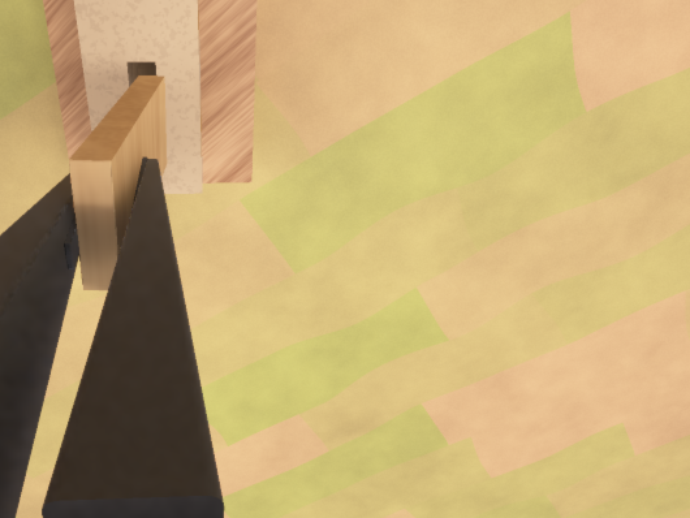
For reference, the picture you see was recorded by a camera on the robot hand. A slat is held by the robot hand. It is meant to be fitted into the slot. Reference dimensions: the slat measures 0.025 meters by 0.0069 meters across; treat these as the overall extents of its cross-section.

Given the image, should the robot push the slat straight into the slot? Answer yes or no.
No. Swing the slat's rear end 5 deg right and 4 deg to the far side, pivoting on its leading end. Shift the slat 0.34 cm left and 0.19 cm to the far side. Then guide it straight in.
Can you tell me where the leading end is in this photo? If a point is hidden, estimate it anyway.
(153, 120)
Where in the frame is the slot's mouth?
(144, 105)
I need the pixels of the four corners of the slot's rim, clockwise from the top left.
(126, 62), (155, 61), (161, 145), (134, 146)
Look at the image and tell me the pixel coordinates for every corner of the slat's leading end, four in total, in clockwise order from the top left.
(139, 75), (164, 75), (167, 163), (143, 162)
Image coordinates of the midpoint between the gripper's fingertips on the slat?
(123, 167)
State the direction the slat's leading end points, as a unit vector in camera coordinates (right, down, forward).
[0.01, -0.43, 0.90]
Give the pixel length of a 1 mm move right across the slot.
3.4
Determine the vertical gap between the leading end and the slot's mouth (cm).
1.45 cm
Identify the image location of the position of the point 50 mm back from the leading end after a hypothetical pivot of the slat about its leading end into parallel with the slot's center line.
(135, 214)
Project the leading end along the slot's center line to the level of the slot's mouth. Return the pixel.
(157, 102)
